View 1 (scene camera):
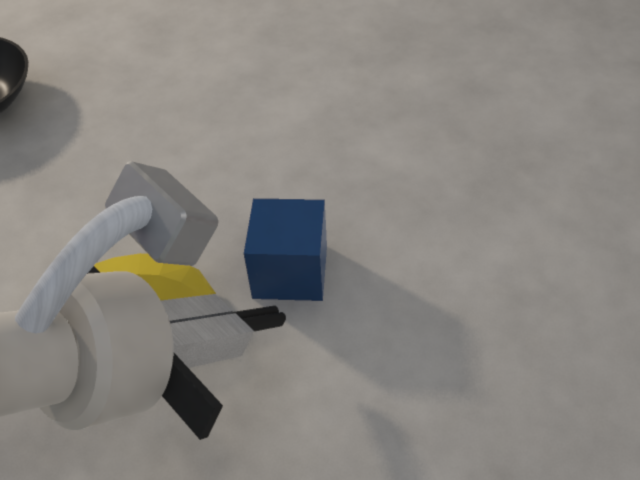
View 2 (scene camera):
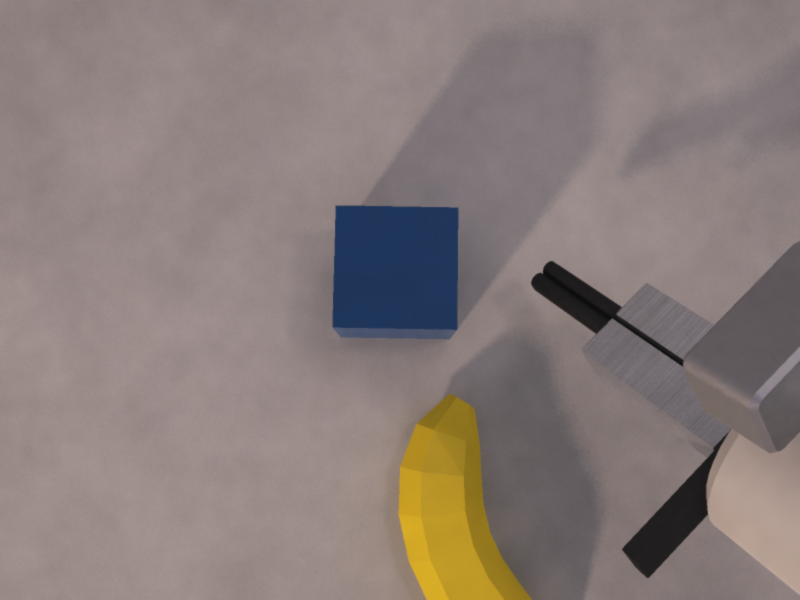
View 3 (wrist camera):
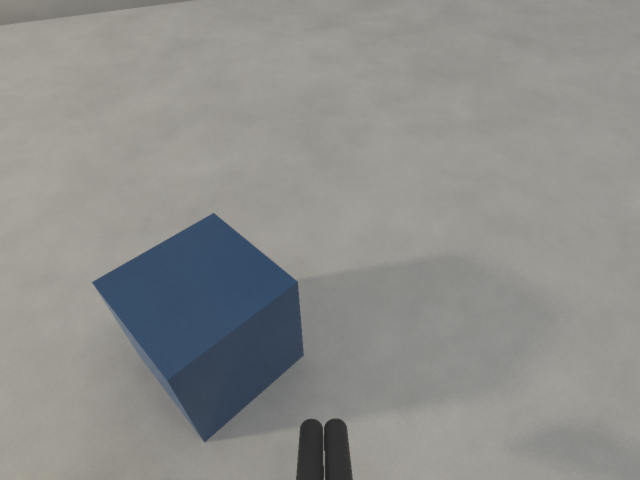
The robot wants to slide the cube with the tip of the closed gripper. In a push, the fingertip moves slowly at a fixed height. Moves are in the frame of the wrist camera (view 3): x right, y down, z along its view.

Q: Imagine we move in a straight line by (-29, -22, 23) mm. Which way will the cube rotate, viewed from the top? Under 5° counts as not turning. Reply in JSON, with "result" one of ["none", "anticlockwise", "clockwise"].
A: {"result": "none"}

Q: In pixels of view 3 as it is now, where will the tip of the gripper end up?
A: (237, 336)
